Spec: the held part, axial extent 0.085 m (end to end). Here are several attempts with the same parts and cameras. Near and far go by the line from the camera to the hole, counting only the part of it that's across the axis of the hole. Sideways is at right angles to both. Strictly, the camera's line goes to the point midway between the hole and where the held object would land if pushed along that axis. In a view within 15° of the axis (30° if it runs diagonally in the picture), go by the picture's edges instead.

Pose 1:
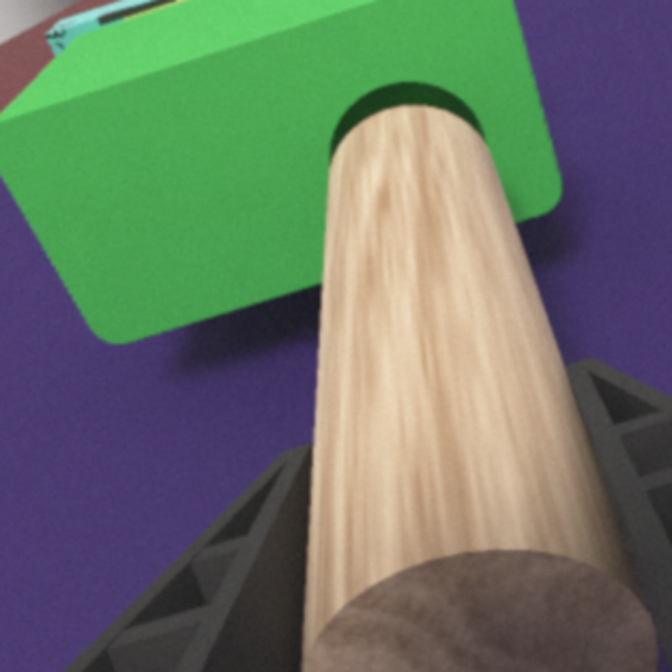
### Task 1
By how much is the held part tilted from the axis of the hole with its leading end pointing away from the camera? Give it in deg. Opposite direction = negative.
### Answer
0
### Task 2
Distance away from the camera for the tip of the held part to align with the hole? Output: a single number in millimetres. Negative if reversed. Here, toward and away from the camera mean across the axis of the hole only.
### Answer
0.0
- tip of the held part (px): [412, 183]
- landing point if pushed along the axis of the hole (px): [408, 156]
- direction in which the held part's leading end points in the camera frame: [-0.10, -0.42, 0.90]

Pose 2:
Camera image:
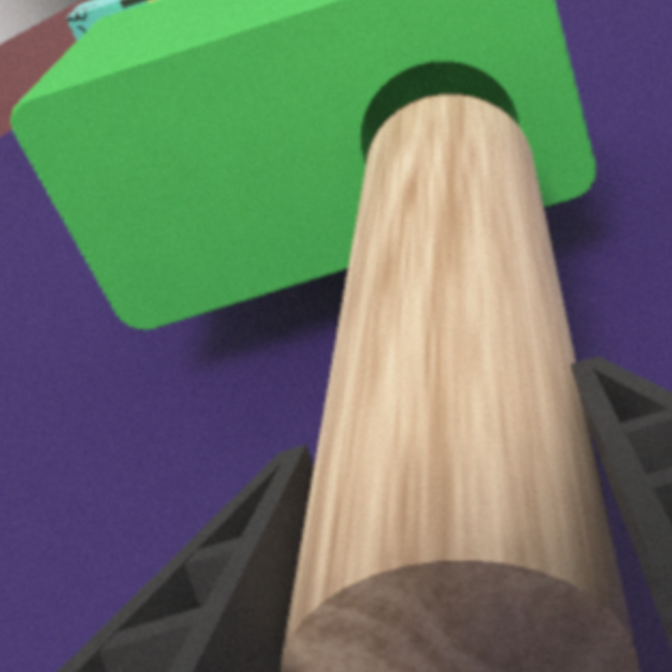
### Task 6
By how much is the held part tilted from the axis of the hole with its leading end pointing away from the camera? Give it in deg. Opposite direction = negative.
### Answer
0
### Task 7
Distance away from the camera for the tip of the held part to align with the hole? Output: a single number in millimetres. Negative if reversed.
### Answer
-2.2
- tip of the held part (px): [450, 173]
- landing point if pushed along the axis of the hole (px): [444, 149]
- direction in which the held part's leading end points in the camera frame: [-0.01, -0.45, 0.89]

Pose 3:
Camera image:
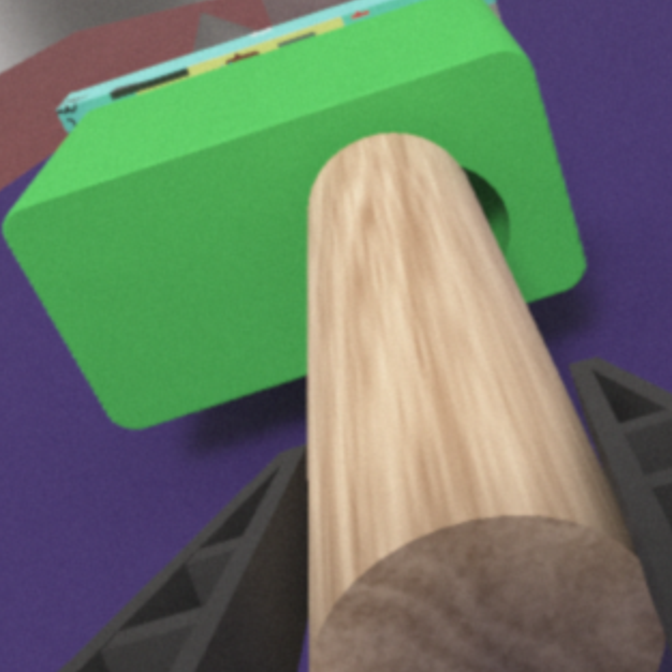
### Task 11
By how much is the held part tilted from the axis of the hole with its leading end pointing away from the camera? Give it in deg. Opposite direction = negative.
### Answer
2
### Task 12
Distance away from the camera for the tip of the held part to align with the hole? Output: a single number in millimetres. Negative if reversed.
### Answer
7.9
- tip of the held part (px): [391, 211]
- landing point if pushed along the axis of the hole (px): [389, 201]
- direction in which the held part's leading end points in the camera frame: [-0.15, -0.35, 0.93]

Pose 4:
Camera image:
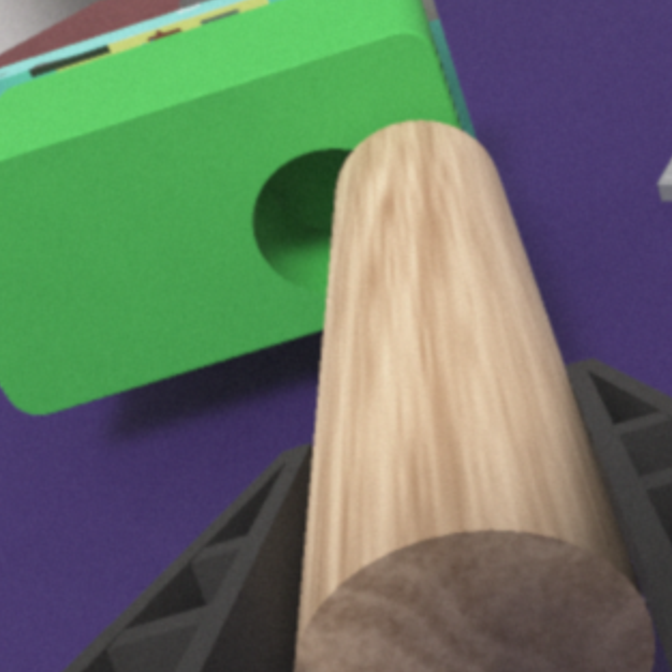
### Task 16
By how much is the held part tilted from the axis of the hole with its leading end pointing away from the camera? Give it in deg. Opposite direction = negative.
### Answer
2
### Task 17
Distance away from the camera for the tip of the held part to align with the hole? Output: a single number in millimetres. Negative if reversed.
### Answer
4.7
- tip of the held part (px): [418, 198]
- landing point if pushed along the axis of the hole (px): [418, 194]
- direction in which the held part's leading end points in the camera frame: [-0.08, -0.38, 0.92]

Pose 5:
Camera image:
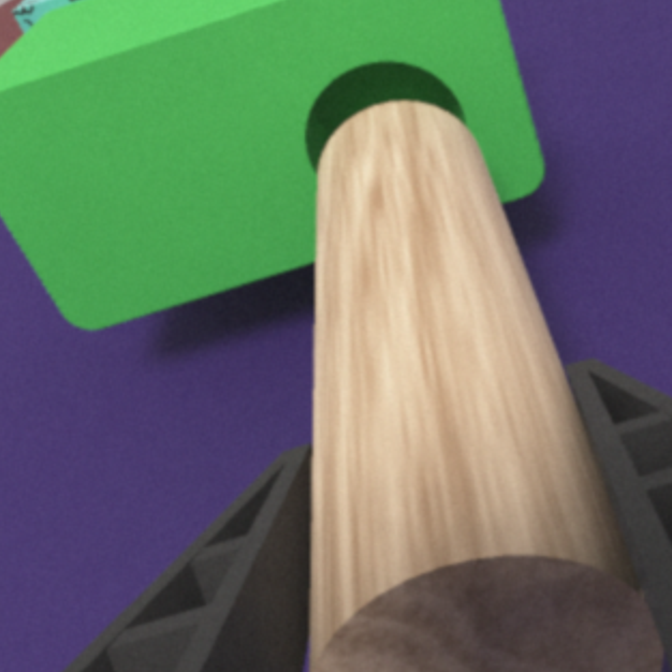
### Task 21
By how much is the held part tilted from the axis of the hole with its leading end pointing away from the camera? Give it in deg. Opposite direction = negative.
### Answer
1
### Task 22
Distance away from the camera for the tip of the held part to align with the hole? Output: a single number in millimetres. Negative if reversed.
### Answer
-3.3
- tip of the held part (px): [401, 179]
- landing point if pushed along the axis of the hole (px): [398, 154]
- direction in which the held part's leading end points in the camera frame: [-0.12, -0.44, 0.89]

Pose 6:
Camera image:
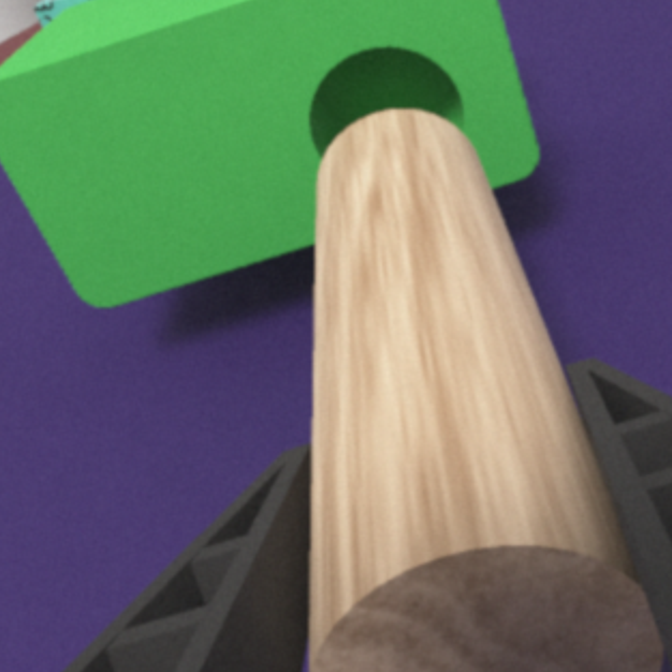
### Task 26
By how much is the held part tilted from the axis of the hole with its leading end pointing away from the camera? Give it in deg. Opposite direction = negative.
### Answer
0
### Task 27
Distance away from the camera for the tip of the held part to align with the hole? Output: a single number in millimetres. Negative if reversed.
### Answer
-4.9
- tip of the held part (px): [400, 187]
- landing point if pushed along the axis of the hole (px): [396, 146]
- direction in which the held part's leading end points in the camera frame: [-0.13, -0.42, 0.90]

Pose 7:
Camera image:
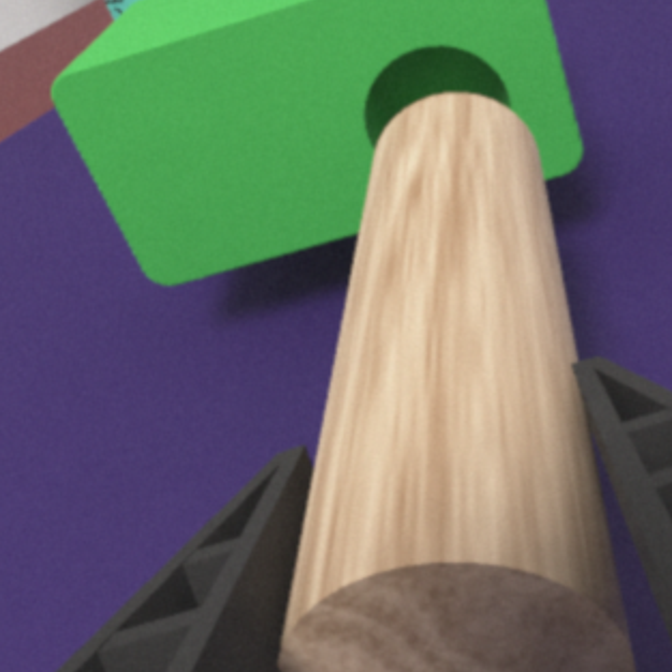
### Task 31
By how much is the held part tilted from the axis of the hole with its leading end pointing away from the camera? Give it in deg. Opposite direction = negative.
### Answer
-1
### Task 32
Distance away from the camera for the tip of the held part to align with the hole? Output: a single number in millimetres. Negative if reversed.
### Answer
0.1
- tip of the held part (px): [456, 170]
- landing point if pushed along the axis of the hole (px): [449, 114]
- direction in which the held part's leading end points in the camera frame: [0.01, -0.45, 0.89]

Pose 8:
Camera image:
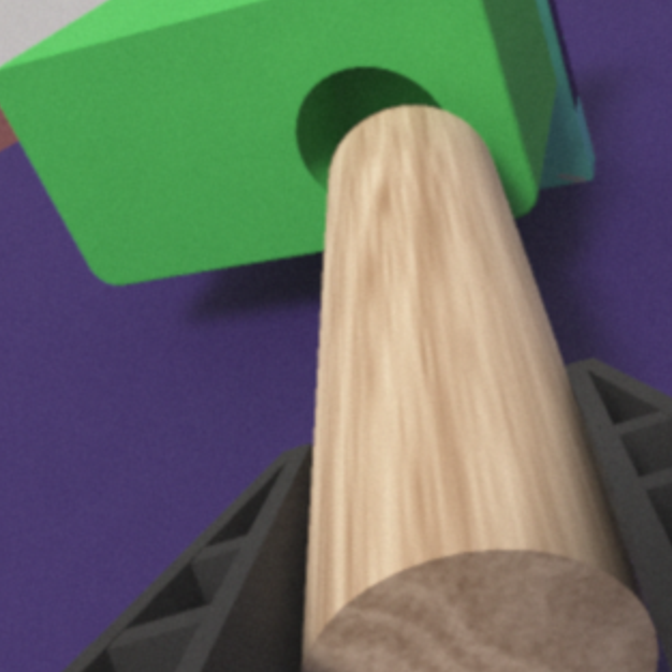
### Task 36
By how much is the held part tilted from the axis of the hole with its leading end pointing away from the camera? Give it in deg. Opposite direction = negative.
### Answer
10
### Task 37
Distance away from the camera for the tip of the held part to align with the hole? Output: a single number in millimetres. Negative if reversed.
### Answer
0.0
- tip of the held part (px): [412, 183]
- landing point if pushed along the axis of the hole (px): [420, 165]
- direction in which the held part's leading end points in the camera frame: [-0.10, -0.42, 0.90]
